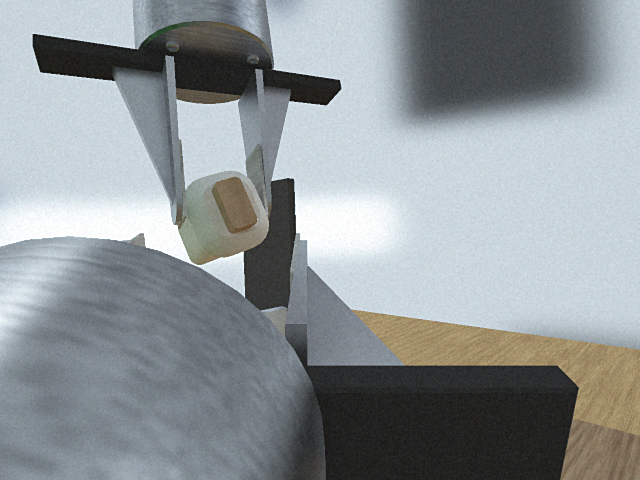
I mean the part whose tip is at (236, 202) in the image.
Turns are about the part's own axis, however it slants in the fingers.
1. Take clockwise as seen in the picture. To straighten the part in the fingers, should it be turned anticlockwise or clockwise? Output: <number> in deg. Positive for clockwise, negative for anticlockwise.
+17

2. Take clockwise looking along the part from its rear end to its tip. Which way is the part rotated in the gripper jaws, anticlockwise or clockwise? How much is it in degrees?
17 deg clockwise
